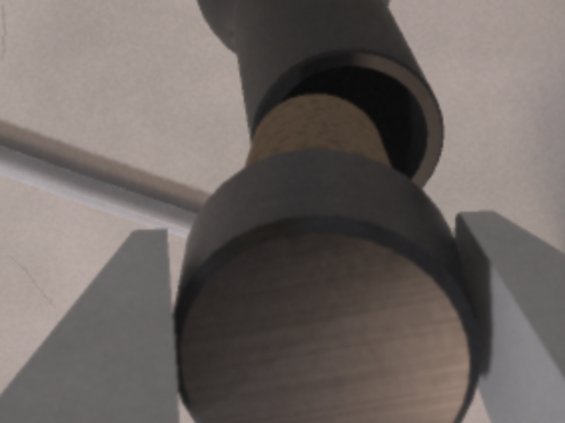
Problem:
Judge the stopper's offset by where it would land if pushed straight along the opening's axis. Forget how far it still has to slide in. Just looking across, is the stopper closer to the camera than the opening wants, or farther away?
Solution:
closer
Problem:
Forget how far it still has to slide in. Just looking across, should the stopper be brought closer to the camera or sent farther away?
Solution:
farther away
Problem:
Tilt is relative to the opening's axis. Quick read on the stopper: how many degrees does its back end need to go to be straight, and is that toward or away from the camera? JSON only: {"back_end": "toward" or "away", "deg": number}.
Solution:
{"back_end": "away", "deg": 4}
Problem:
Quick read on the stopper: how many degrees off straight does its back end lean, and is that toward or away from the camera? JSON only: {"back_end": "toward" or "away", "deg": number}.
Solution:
{"back_end": "toward", "deg": 4}
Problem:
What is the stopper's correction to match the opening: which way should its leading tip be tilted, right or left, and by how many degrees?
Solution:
Left, 5 degrees
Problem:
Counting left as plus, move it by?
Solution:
-4 mm
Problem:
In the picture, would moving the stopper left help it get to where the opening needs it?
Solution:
No
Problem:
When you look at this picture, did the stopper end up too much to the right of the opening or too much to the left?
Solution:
left
